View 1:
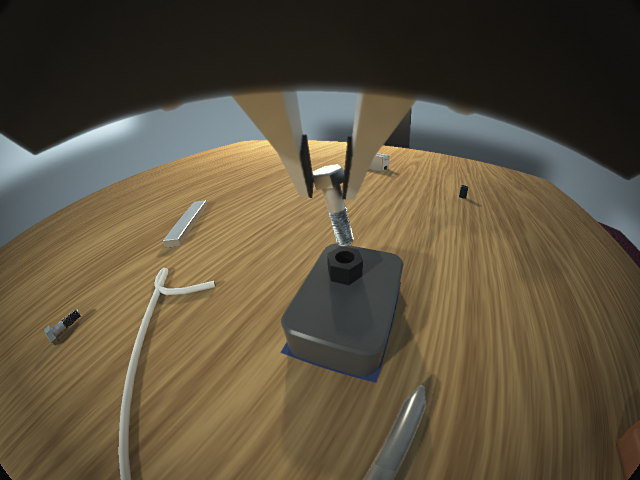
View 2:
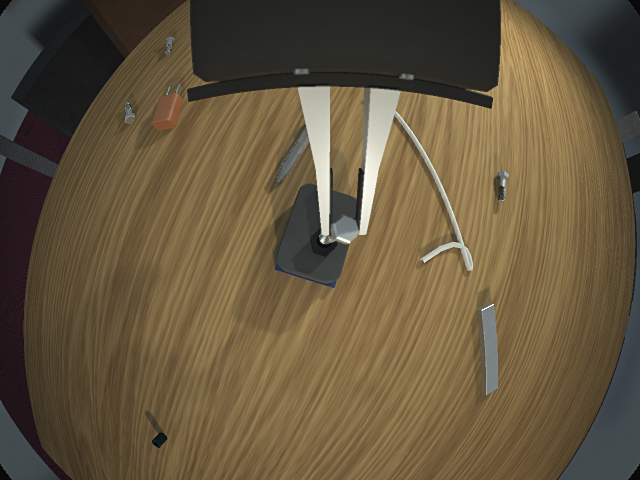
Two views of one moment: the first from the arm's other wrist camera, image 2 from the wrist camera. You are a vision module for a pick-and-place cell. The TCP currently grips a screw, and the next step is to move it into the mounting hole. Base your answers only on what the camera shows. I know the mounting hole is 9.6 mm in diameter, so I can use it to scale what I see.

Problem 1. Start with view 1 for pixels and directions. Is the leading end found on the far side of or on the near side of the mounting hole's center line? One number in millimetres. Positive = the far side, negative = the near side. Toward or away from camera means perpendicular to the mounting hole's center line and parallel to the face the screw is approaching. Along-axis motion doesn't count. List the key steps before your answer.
View 1: leading end at (345, 241), mounting hole at (344, 257)
View 2: leading end at (325, 238), mounting hole at (324, 240)
Let g be the gap along the axis, d the offset away from view 1's camera, and s the offset to the right in view 1
s ≈ 0.3 mm
In view 1 it looks 7.1 mm out along the axis: 0.77 g + 0.64 d = 7.1
In view 2 it looks 1.8 mm out along the axis: 0.22 g - 0.9 d - 0.39 s = 1.8
Solving: g = 9.1 mm, d = 0.1 mm
Final answer: 0.1

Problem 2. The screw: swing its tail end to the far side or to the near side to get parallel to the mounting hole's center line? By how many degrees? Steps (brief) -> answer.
Leading end at (345, 241)
30 mm back along its center line: (329, 180)
If it were straight, that would be at (345, 180)
The difference has a component of 2.2 px to the far side
At about 0.9 px/mm, that's 2.2 / 0.9 = 2.4 mm
Its tail end leans asin(2.4 / 30) = 5° that way, so its leading end points to the near side
Final answer: Near side, 5°

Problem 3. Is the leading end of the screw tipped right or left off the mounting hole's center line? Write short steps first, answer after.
Leading end at (345, 241)
30 mm back along its center line: (329, 180)
If it were straight, that would be at (345, 180)
The difference has a component of 16.1 px left
At about 2.48 px/mm, that's 16.1 / 2.48 = 6.5 mm
Its tail end leans asin(6.5 / 30) = 13° that way, so its leading end points right
Final answer: Right
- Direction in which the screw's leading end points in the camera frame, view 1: [0.27, 0.84, 0.48]
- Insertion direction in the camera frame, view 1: [0.06, 0.81, 0.58]
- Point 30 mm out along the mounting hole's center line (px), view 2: (329, 229)
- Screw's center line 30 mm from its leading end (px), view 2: (343, 230)
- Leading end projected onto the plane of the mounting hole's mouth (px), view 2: (323, 241)
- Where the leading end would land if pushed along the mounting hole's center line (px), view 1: (345, 256)
